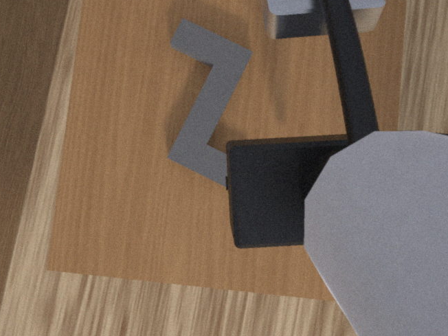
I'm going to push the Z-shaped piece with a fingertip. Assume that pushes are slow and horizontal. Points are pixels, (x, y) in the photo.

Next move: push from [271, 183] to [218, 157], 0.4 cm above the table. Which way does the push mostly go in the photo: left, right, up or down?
left

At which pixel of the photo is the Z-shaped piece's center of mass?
[210, 105]

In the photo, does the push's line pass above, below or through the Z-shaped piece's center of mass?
Below it

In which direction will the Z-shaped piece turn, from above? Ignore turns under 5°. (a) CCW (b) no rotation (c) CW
c
